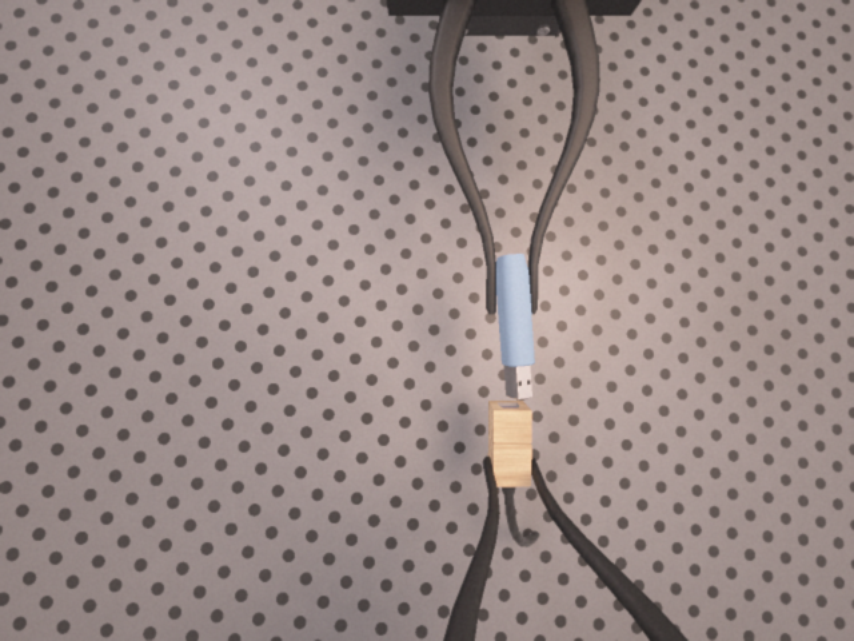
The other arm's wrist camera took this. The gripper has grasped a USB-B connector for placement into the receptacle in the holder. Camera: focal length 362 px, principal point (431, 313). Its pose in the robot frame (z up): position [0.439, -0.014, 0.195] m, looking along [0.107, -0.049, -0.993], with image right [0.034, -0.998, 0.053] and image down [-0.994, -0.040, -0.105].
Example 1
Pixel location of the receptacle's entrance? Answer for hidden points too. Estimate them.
(509, 405)
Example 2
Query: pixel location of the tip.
(520, 396)
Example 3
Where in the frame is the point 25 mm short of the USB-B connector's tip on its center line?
(515, 328)
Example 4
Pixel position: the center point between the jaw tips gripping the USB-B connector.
(511, 314)
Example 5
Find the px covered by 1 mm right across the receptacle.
2.5
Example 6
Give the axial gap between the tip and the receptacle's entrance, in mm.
8.1
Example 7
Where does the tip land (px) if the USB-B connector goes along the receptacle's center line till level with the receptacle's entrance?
(520, 418)
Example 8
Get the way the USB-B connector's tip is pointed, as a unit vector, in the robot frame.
[-0.99, -0.11, -0.11]
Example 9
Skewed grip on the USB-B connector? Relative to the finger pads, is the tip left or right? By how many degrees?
4.2 degrees right
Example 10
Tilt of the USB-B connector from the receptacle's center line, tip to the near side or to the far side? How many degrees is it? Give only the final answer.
0.3 degrees to the near side
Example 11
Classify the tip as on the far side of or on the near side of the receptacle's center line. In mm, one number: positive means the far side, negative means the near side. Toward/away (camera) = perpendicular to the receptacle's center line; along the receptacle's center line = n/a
-16.6
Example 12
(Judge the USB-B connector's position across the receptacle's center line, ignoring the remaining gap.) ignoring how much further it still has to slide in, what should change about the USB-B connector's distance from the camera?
make it farther
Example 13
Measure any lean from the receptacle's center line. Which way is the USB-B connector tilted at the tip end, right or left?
Right
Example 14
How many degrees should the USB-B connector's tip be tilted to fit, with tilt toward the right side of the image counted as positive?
-4.4°
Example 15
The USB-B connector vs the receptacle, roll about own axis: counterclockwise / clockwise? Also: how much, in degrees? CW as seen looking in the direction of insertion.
Hard to tell from this view: somewhere between 7.0 degrees counterclockwise and 35.0 degrees counterclockwise. I'd look again from closer, or from another side.
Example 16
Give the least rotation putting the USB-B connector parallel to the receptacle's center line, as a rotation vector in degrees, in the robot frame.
[1, -1, -4]
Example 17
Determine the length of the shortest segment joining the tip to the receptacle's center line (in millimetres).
17.2
